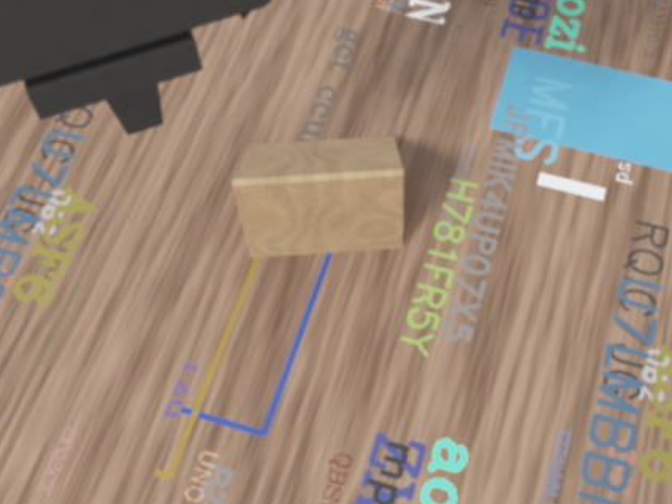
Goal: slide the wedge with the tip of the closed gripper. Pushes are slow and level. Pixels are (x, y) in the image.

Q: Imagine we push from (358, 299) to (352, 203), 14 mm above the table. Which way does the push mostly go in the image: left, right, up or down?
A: up

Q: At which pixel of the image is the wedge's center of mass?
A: (322, 188)

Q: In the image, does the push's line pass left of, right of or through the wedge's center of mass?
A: Right of it

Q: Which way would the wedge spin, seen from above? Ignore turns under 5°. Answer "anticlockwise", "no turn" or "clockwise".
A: anticlockwise
